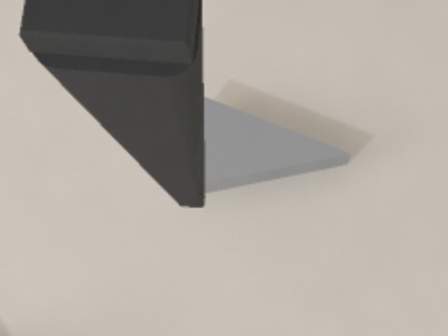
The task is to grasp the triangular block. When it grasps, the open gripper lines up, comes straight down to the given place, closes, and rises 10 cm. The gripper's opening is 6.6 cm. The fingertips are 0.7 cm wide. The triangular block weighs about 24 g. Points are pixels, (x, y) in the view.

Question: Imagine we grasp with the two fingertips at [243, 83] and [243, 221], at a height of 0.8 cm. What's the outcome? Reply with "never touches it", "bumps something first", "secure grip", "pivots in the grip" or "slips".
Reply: secure grip
